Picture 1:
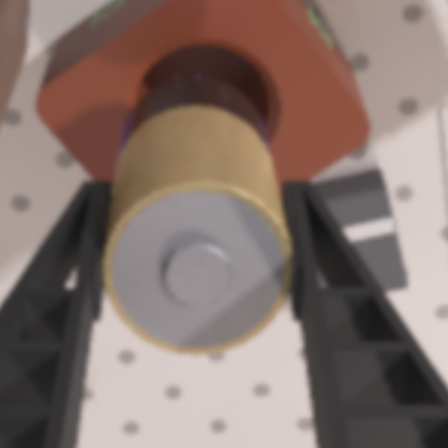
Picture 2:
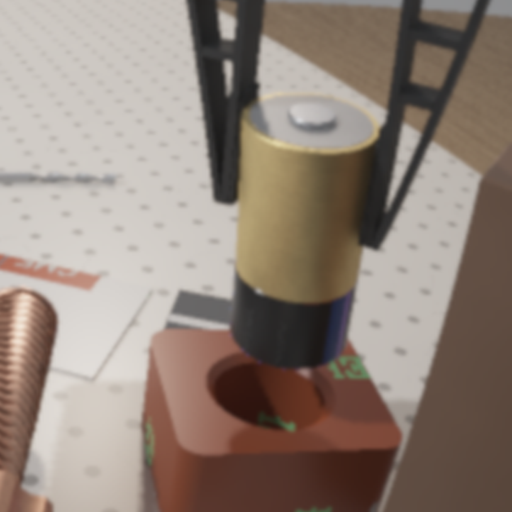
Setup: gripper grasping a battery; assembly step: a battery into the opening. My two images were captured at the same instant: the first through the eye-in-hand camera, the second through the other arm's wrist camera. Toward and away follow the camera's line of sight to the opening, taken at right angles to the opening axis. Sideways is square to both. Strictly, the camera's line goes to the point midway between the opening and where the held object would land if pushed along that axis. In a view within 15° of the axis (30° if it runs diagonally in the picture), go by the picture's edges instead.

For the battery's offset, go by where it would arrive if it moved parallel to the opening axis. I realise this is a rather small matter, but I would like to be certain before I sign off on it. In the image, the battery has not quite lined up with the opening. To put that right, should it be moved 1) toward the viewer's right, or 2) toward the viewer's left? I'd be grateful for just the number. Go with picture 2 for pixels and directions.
2
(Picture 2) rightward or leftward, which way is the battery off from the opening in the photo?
rightward
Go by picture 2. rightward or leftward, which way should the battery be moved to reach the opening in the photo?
leftward
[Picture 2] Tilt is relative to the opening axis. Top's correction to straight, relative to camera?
7° away from the camera.
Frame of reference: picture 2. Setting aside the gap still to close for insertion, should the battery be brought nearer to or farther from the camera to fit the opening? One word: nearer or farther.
farther
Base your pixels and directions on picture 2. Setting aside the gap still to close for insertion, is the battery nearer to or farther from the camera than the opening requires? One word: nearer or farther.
nearer
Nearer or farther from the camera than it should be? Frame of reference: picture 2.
nearer
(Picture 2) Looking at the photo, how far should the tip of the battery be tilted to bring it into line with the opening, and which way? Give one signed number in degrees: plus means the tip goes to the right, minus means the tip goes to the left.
-3°
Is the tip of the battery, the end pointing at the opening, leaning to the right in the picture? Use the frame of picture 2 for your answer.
Yes
